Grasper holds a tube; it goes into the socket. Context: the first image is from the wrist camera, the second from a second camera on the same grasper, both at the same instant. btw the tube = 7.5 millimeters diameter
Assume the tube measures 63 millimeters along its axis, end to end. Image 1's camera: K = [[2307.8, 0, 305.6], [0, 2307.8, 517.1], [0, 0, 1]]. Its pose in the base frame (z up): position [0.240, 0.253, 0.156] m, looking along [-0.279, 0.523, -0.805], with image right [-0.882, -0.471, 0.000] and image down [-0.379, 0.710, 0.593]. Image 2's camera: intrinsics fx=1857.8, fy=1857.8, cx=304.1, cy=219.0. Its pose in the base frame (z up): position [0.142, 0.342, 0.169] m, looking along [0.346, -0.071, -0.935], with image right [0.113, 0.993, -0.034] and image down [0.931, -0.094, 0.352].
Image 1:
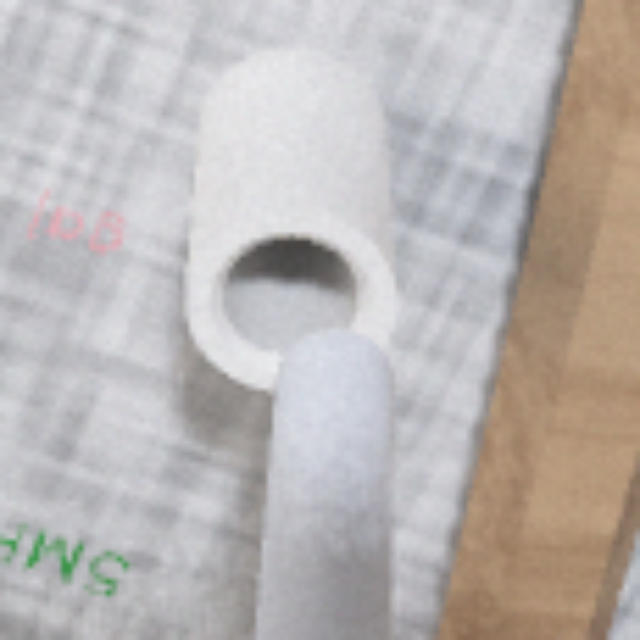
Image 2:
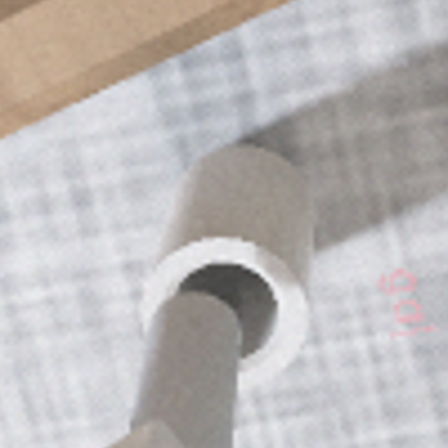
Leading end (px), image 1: [335, 379]
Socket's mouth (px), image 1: [291, 304]
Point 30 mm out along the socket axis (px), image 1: [288, 582]
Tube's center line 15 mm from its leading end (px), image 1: [328, 522]
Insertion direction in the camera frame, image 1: [0.00, -0.59, 0.81]
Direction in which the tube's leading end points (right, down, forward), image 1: [0.04, -0.60, 0.80]
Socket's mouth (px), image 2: [224, 315]
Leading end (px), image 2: [194, 334]
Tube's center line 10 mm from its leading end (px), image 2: [186, 392]
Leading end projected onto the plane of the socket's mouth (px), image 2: [204, 290]
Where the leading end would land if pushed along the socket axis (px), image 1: [333, 303]
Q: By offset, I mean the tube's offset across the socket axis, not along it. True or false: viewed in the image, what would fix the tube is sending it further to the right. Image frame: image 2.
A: True
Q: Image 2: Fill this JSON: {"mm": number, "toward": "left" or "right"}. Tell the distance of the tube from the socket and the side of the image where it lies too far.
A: {"mm": 2.1, "toward": "left"}
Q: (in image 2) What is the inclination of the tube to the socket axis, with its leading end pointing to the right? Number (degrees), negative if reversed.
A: -2
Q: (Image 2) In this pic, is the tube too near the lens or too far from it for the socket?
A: Too near
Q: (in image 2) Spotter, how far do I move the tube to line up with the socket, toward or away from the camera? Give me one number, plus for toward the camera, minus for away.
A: -1.9 mm
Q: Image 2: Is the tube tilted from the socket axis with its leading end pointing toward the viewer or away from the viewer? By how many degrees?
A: 1° toward
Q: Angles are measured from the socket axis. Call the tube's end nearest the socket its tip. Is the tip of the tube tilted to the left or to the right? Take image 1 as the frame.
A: The tip is tilted to the right.
